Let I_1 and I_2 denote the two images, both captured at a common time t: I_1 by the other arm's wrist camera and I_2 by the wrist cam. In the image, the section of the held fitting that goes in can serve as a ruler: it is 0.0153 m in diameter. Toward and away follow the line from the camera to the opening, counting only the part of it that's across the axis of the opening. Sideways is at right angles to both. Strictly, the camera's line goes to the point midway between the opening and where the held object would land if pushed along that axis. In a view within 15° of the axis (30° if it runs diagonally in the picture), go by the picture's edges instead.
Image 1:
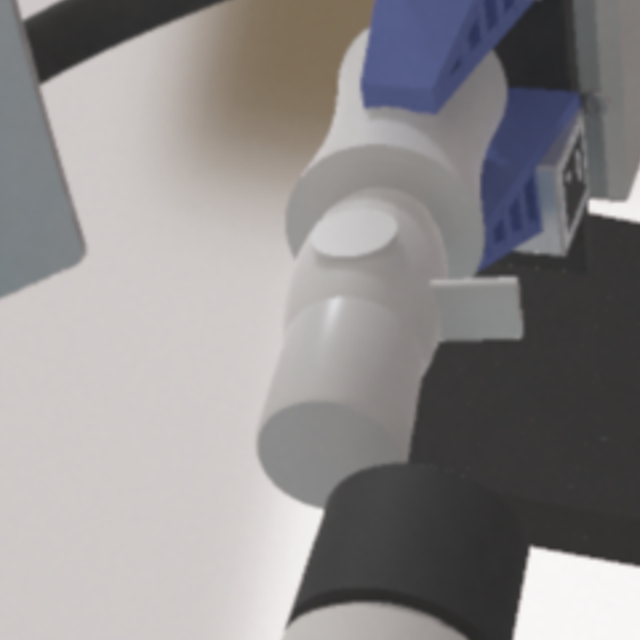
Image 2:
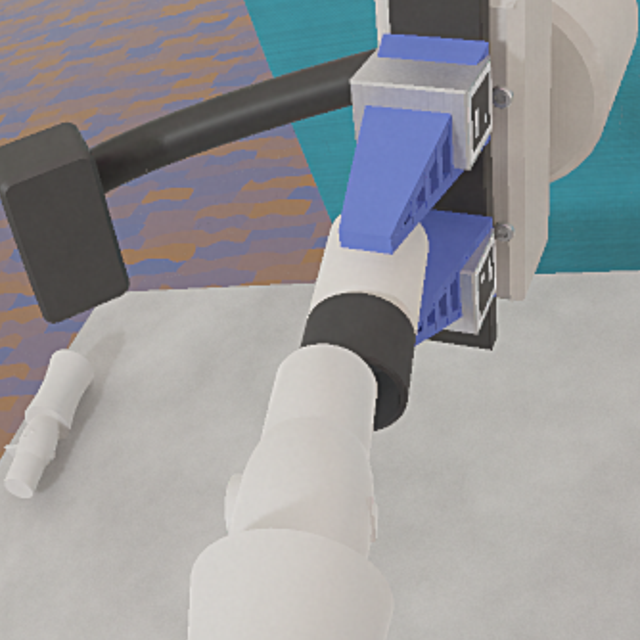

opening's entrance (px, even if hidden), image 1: [426, 534]
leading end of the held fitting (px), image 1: [328, 458]
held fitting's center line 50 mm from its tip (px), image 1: [394, 192]
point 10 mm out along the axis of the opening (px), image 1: [447, 458]
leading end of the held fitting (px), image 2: [326, 383]
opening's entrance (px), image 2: [349, 395]
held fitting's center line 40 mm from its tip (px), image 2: [291, 595]
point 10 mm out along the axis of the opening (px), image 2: [340, 442]
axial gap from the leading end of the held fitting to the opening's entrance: 0.0085 m
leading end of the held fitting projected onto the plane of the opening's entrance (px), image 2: [335, 343]
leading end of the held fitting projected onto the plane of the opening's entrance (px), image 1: [306, 522]
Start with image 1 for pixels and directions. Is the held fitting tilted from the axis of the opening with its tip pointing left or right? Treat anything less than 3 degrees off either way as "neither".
right
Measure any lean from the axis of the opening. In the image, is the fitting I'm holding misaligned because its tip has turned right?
Yes
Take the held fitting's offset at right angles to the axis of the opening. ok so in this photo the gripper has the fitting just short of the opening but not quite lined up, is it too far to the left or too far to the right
too far to the left
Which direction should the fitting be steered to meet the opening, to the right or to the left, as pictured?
It should be steered to the right.
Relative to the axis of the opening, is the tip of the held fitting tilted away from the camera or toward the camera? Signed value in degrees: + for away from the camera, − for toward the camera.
-5
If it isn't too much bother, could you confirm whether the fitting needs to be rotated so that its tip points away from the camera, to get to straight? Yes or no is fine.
Yes
